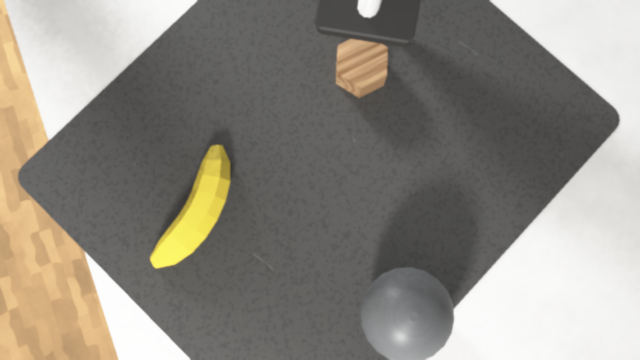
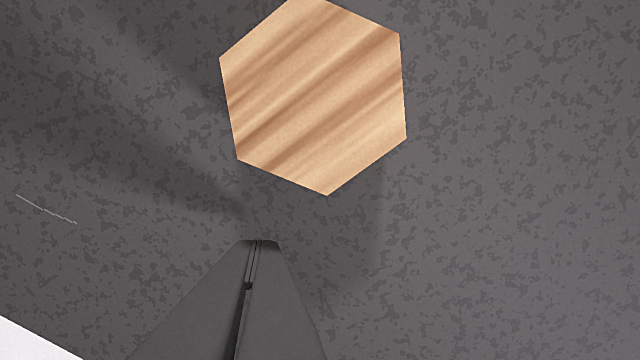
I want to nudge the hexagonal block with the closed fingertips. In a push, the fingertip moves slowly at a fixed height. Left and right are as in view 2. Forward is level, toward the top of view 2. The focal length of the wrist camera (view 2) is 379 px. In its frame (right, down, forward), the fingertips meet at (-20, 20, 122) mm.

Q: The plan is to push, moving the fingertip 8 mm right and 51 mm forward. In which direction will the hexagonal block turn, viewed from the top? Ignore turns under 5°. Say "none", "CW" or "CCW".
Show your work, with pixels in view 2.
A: The push goes from (257, 243) to (278, 79).
In view 2, it goes mostly up.
The center of mass is at (316, 97).
The push's line passes left of the center of mass.
Pushing up, left of the center of mass, turns it clockwise.
Answer: CW

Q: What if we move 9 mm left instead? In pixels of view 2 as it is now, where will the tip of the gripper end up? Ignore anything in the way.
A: (230, 243)
